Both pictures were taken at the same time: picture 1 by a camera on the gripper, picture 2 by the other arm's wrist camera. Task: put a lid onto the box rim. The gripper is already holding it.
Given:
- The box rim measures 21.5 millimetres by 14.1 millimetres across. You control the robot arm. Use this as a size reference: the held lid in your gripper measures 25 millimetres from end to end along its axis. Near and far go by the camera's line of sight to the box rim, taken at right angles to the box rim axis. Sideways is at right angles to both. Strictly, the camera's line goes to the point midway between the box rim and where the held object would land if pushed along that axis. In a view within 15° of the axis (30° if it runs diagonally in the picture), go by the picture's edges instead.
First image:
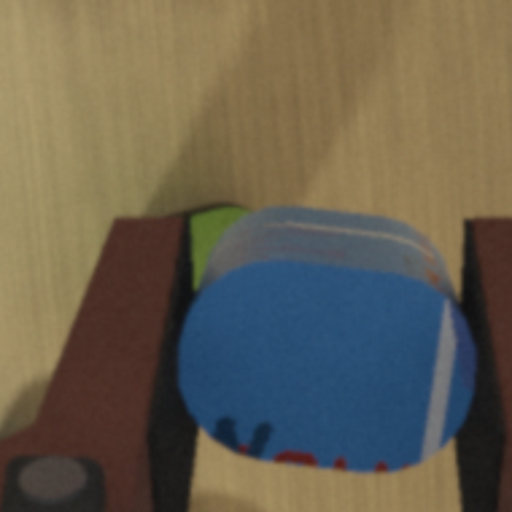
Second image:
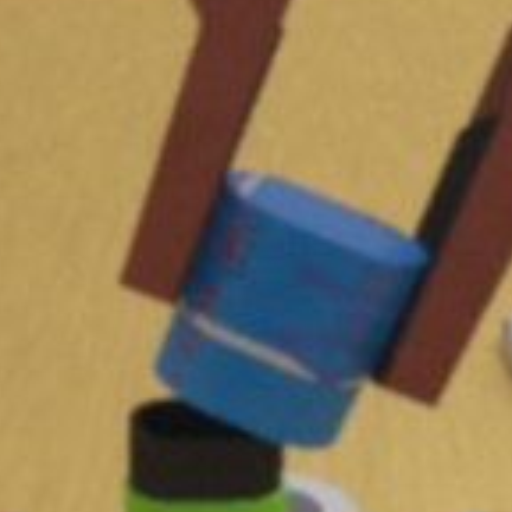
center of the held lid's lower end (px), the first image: (327, 296)
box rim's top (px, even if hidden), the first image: (354, 357)
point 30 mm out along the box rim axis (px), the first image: (471, 428)
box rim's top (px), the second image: (206, 417)
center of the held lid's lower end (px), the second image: (245, 399)
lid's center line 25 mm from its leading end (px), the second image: (325, 218)
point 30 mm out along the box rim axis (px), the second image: (213, 200)
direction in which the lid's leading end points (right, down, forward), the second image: [-0.31, 0.80, 0.51]
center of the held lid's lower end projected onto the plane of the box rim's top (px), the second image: (242, 448)
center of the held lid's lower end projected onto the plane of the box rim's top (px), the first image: (305, 285)

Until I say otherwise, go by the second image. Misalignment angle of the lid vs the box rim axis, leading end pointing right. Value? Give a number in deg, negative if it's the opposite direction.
-20

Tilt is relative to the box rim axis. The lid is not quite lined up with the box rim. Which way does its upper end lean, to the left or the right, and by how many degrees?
To the right, 20°

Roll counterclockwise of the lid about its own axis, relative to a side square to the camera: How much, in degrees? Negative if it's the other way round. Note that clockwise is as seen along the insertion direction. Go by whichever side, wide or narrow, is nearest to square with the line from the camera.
-2

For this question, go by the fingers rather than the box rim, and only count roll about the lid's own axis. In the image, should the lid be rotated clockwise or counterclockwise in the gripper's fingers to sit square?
counterclockwise

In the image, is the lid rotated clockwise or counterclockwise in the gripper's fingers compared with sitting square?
clockwise

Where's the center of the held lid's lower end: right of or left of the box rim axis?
right

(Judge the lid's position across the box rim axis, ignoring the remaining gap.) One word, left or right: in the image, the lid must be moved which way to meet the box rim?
left

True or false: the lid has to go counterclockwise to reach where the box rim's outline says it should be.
True.

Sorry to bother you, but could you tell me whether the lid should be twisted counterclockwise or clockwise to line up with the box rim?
Counterclockwise

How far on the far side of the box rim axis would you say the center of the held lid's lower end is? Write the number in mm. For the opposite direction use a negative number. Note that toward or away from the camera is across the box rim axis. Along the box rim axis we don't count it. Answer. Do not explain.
-8.7

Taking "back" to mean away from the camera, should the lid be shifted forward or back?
back

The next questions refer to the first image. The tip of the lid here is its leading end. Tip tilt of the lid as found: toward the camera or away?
As found, the tip is tilted 15° away from the camera.

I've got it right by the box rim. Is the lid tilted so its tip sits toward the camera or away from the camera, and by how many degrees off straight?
Tip away from the camera, 15°
